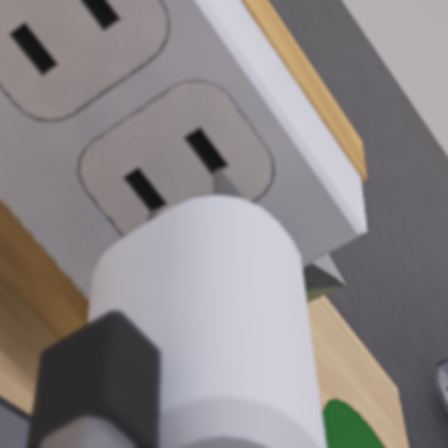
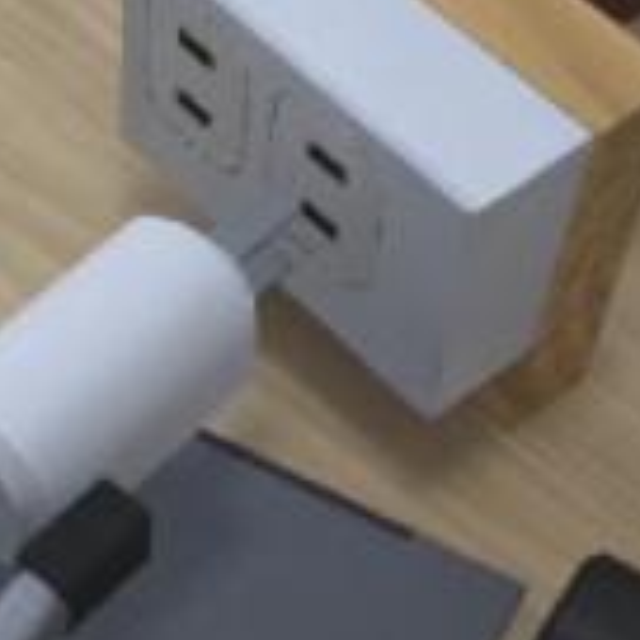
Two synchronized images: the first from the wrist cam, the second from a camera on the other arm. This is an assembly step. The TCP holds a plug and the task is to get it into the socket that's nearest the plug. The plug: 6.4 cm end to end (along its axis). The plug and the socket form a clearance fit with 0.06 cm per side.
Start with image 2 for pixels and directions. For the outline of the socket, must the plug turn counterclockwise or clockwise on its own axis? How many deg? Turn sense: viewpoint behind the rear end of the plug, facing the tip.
0°
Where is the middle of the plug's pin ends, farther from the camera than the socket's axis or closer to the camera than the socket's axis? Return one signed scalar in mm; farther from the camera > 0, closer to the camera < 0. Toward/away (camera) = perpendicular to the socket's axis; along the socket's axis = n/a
-4
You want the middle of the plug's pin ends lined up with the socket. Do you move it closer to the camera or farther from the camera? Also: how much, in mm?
farther, 4 mm
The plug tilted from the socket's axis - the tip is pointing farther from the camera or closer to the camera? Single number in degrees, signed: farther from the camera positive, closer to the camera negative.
4
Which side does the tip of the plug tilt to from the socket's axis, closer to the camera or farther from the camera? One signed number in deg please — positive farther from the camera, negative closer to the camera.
4
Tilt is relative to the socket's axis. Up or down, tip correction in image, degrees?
Down 7°
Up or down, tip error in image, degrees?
Up 7°
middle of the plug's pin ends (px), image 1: (195, 204)
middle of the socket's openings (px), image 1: (175, 171)
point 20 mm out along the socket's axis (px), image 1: (163, 226)
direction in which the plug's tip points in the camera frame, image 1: [0.00, -0.65, 0.76]
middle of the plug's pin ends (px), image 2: (283, 224)
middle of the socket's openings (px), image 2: (322, 191)
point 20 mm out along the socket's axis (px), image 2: (220, 256)
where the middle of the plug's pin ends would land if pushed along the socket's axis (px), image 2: (338, 190)
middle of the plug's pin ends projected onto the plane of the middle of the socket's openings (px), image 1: (200, 175)
